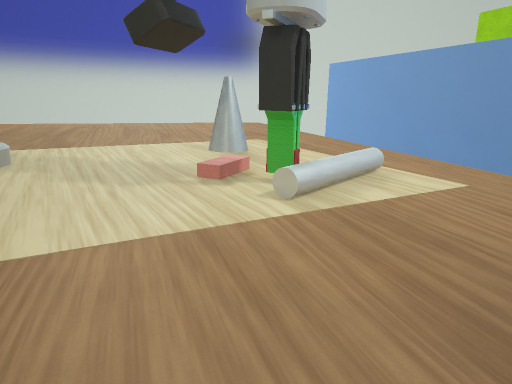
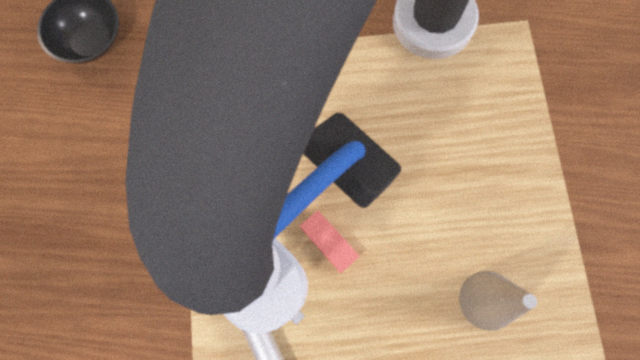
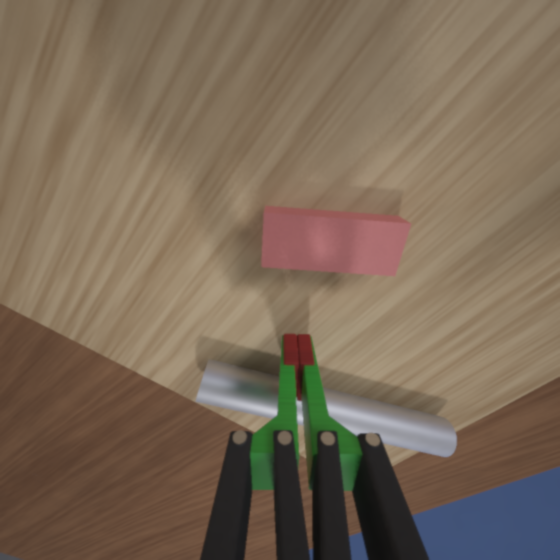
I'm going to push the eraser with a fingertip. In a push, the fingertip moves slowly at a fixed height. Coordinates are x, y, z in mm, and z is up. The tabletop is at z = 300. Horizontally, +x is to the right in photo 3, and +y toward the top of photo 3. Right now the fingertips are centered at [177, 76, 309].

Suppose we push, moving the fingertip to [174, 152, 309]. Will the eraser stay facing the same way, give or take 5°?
No

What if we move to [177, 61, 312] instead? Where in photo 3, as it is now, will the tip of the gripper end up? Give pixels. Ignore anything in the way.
[295, 375]

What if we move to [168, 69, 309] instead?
[279, 362]
